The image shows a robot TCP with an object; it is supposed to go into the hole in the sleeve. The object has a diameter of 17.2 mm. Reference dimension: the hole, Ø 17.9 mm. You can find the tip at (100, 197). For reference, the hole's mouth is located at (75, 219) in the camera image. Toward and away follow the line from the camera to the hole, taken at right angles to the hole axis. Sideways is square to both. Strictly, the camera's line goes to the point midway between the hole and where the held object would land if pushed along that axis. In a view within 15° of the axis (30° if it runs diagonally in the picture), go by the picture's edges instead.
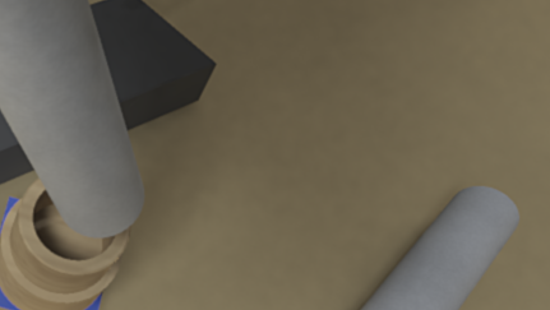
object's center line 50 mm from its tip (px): (47, 73)
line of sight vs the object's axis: 23 deg
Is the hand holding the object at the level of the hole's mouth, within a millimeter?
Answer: no
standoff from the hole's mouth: 9.3 mm
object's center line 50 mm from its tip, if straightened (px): (174, 73)
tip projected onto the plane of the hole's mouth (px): (90, 212)
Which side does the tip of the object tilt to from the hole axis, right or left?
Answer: right
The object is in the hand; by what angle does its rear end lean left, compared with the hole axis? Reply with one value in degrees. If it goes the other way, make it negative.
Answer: 19
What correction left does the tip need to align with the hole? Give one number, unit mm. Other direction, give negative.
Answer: 2.1
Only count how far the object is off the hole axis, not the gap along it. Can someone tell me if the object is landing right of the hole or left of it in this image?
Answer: It's landing right of it.
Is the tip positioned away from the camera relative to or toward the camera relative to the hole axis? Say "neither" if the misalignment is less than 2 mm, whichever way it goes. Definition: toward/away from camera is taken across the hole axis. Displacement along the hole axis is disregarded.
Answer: away
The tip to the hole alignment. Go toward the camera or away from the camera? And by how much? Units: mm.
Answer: toward, 3.1 mm
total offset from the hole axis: 3.7 mm
